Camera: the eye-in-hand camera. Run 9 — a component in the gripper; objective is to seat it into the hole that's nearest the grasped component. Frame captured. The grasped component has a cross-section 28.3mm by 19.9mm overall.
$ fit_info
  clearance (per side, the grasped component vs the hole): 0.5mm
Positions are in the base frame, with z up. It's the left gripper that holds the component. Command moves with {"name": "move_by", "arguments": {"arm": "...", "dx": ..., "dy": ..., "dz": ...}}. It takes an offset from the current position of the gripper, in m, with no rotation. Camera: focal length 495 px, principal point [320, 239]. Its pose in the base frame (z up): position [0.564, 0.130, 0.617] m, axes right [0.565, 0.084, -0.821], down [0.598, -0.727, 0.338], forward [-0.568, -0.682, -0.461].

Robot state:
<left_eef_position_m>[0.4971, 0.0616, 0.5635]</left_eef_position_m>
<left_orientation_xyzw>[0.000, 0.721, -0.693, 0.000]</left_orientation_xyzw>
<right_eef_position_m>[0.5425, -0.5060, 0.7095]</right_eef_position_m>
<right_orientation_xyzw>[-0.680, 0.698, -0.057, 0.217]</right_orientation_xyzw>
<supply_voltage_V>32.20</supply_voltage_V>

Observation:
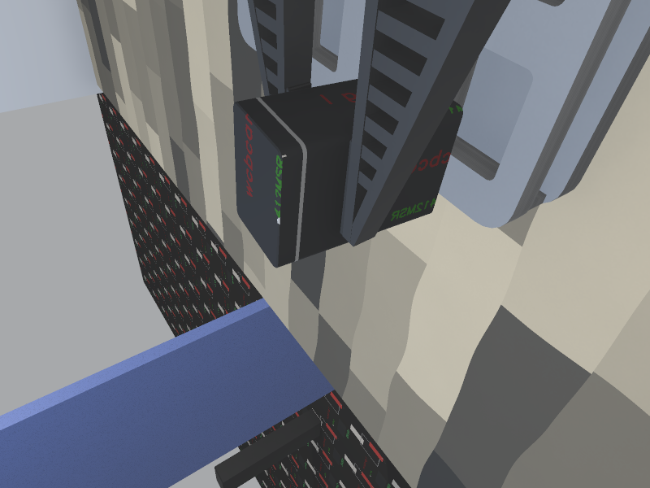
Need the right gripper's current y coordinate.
-0.5060
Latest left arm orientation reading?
[0.000, 0.721, -0.693, 0.000]
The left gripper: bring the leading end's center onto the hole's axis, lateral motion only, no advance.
{"name": "move_by", "arguments": {"arm": "left", "dx": -0.0003, "dy": 0.0030, "dz": 0.0000}}
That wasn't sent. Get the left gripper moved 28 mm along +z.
{"name": "move_by", "arguments": {"arm": "left", "dx": 0.0000, "dy": 0.0000, "dz": 0.0280}}
